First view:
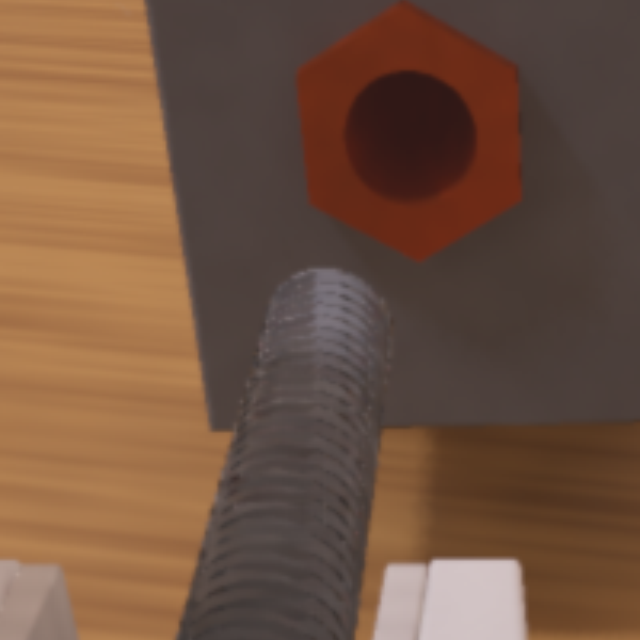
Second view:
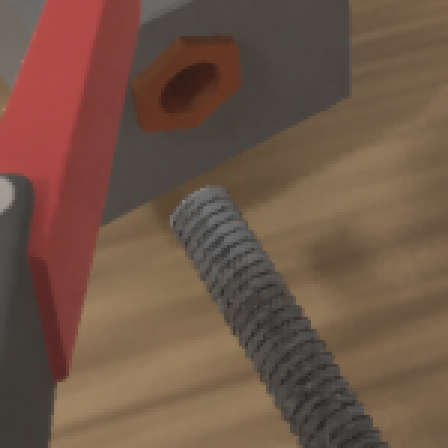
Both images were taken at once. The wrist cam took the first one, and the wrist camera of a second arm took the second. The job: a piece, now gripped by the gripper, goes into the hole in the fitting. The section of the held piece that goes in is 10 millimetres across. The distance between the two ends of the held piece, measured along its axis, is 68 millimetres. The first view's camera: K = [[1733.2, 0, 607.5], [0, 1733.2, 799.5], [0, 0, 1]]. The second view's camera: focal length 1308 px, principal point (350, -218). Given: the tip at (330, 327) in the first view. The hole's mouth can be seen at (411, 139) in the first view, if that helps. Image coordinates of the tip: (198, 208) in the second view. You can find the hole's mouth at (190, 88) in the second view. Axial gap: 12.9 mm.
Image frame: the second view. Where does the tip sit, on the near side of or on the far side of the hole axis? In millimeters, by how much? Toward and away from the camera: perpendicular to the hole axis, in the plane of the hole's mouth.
Far side, 8 mm

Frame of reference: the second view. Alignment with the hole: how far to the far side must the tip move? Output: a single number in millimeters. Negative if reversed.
-8

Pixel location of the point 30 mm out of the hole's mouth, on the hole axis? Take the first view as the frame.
(391, 280)

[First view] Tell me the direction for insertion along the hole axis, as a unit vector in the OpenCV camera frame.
[-0.05, -0.61, 0.79]

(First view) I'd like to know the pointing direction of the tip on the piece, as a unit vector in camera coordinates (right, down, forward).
[-0.04, -0.63, 0.78]

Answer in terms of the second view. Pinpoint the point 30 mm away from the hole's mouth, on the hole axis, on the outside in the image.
(290, 235)

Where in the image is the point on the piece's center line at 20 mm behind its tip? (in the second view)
(264, 315)

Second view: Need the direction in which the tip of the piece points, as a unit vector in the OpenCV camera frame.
[-0.54, -0.54, 0.65]

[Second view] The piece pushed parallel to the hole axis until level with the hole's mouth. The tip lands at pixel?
(160, 147)

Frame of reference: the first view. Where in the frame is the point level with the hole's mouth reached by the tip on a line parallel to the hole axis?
(342, 266)

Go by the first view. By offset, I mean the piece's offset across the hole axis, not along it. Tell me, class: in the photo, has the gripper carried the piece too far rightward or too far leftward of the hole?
It has carried it too far leftward.

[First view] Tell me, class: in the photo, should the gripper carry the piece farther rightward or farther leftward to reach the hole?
It should carry it farther rightward.
